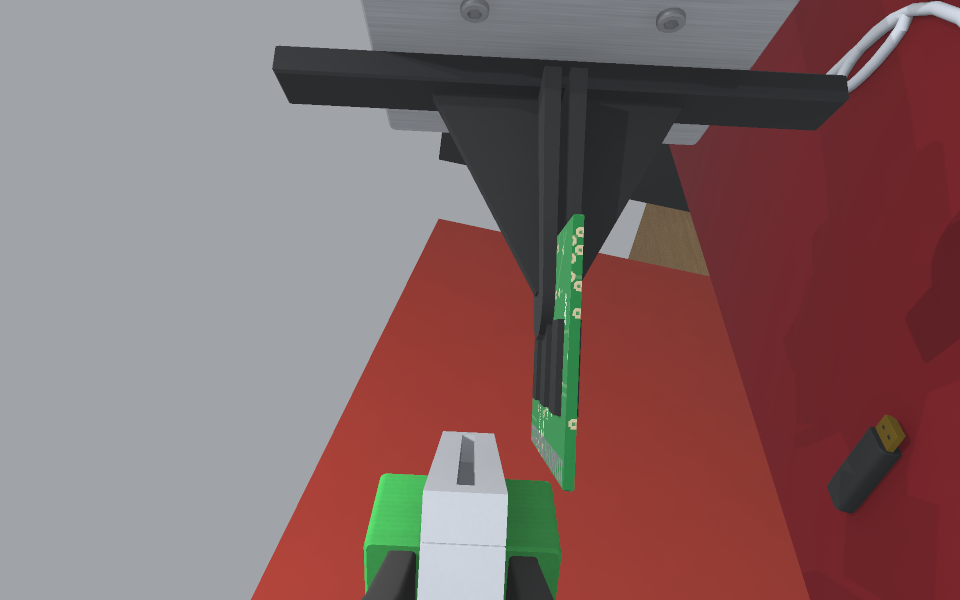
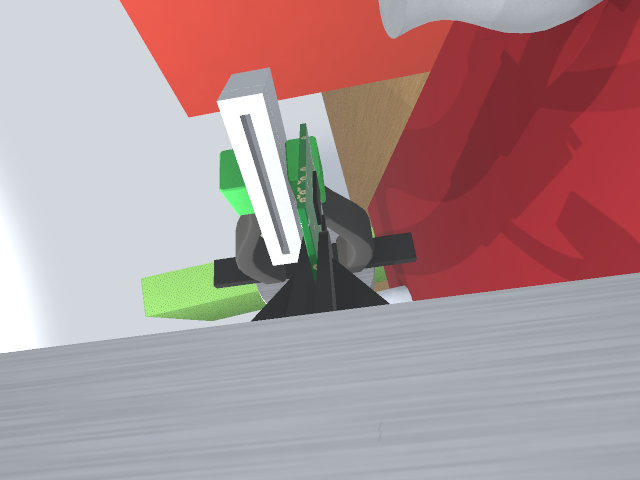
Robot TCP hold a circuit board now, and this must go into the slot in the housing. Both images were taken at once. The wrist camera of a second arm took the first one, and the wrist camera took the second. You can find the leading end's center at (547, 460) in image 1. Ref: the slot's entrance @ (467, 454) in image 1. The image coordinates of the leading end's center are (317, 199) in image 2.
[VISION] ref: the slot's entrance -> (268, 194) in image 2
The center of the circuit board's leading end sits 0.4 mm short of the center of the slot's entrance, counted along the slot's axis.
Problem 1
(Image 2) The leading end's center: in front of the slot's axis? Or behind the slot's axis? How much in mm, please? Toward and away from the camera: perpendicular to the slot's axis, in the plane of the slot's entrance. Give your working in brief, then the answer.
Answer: Image 2: leading end at (317, 199), slot at (268, 194)
Image 1: leading end at (547, 460), slot at (467, 454)
Let g be the gap along the axis, d the offset away from image 2's camera, and s the offset to the right in image 2
s ≈ 15.0 mm
In image 2 it looks -1.0 mm out along the axis: 0.55 g + 0.83 d - 0.1 s = -1.0
In image 1 it looks -0.4 mm out along the axis: 0.98 g - 0.17 d - 0.04 s = -0.4
Solving: g = 0.3 mm, d = 0.4 mm
=> 0.4 mm behind
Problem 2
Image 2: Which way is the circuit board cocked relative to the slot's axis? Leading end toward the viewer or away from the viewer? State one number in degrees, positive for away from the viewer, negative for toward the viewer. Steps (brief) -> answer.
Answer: If it were straight, the circuit board would be seen about 33° from end-on
It's seen about 33° from end-on
Its tail end leans 33 - 33 = 0°
=> 0
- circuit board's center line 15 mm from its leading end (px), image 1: (551, 376)
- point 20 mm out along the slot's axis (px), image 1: (472, 346)
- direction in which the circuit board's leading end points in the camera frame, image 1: [-0.05, 1.00, -0.08]
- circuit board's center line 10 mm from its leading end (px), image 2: (318, 218)
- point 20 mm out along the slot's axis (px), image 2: (262, 236)
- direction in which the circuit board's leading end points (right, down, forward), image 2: [-0.03, -0.63, 0.77]
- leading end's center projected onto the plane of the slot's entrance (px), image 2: (317, 198)
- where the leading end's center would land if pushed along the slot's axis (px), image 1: (547, 462)
